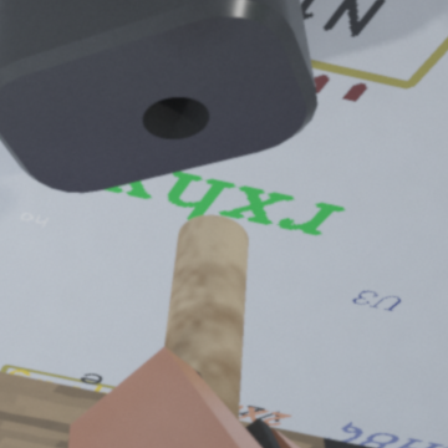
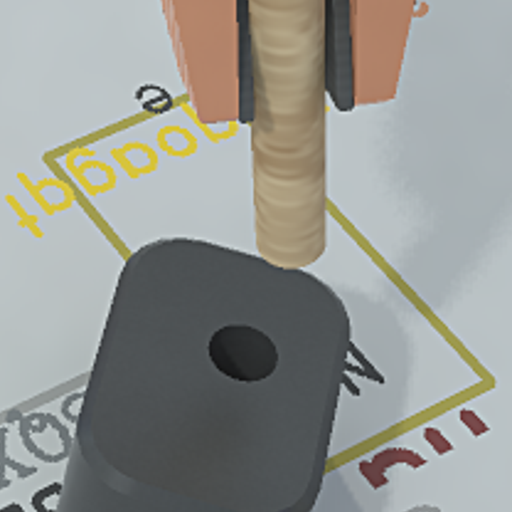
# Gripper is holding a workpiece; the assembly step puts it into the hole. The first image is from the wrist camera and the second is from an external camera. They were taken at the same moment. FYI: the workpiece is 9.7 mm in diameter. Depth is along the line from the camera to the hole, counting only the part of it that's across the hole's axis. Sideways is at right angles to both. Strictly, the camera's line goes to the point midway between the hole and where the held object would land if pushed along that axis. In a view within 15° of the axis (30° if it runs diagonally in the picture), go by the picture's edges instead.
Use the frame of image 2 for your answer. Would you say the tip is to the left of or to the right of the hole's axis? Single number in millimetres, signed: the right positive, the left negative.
1.6

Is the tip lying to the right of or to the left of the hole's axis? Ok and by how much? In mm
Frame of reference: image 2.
right, 1.6 mm

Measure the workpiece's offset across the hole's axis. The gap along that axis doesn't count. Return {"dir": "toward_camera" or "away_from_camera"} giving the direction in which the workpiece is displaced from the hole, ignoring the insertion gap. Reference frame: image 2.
{"dir": "away_from_camera"}

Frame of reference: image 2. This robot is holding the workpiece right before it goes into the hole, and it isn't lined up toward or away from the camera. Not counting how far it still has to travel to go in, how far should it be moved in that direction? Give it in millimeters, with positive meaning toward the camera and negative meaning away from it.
+3.8 mm
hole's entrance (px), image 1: x=175, y=118
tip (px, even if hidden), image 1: x=213, y=236
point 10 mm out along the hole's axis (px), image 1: x=178, y=167
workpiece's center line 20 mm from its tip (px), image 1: x=203, y=344
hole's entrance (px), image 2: x=243, y=352
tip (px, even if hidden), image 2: x=291, y=243
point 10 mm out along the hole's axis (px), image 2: x=256, y=312
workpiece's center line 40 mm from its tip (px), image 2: x=286, y=51
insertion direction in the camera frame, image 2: [-0.02, 0.68, 0.74]
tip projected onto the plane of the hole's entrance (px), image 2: x=259, y=336
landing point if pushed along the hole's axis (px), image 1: x=203, y=119
